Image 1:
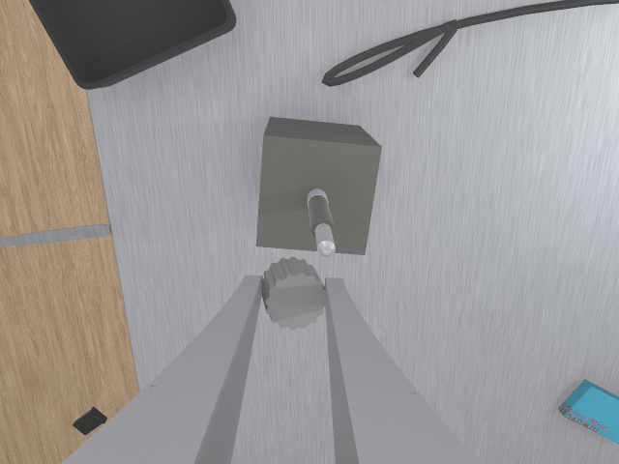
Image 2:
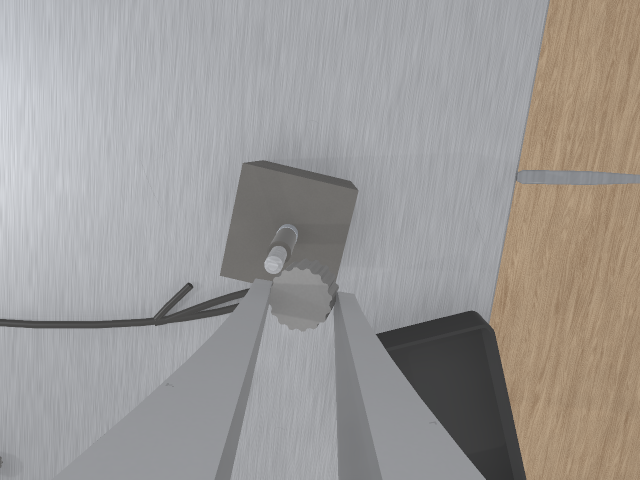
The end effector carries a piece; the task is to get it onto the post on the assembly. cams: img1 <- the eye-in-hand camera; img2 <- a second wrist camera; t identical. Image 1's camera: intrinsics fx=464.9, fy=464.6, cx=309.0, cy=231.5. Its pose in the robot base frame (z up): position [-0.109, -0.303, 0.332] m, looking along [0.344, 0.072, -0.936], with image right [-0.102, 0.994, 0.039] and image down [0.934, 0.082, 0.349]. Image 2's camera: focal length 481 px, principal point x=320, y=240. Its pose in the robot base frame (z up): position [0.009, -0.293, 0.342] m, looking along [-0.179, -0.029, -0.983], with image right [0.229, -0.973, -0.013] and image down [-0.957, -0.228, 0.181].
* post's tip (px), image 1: x=326, y=250
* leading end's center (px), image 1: x=289, y=283
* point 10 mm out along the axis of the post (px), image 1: x=328, y=260
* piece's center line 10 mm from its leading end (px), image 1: x=294, y=297
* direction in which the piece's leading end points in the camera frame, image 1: [-0.22, -0.34, 0.92]
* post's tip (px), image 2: x=273, y=266
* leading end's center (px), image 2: x=308, y=288
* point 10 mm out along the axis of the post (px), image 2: x=270, y=272
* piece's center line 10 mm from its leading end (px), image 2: x=301, y=296
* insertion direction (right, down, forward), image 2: [0.01, -0.18, 0.98]
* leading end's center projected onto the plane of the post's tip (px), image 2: x=311, y=268
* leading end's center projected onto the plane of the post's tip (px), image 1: x=289, y=252
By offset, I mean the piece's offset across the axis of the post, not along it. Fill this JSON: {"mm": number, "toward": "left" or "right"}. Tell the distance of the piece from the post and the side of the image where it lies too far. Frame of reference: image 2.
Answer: {"mm": 15, "toward": "right"}
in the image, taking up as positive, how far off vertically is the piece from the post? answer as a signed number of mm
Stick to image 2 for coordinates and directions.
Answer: -1 mm
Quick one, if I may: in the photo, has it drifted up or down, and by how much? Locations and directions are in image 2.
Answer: Down, 1 mm
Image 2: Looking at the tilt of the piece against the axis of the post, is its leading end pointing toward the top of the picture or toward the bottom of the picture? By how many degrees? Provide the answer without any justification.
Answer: down, 1°
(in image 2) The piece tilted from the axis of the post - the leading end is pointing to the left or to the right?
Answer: right
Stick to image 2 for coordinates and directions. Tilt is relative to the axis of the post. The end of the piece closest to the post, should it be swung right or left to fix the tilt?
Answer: It should be swung left.
